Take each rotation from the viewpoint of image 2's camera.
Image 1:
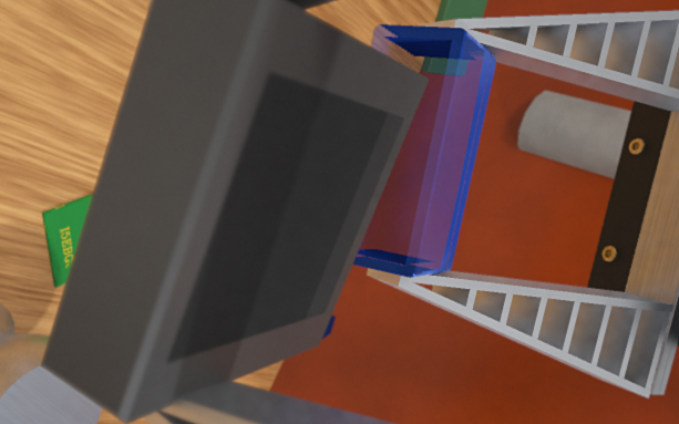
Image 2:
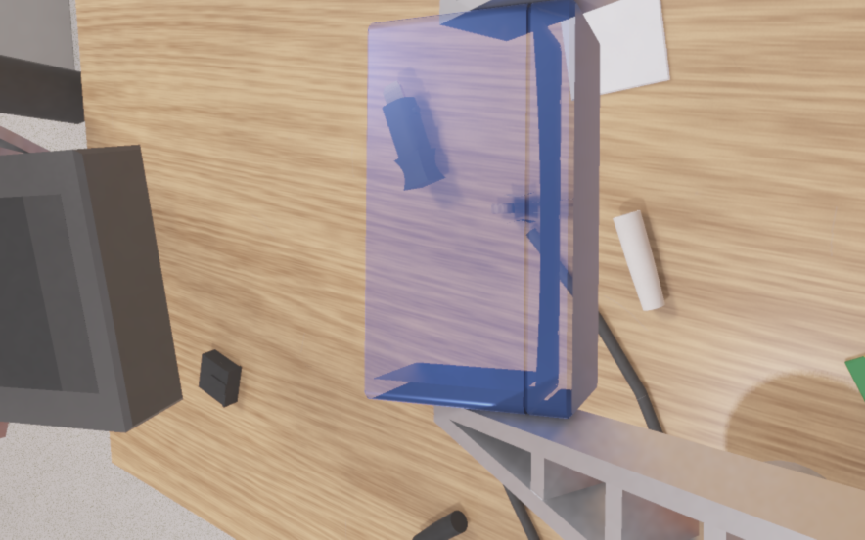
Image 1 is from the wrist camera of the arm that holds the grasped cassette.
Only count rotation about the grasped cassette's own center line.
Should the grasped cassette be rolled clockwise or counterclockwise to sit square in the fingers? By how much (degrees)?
clockwise, 22°
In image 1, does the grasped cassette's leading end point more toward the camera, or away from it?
away
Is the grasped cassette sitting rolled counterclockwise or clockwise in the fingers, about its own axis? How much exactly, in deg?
counterclockwise, 22°
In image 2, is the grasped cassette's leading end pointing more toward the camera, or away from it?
toward
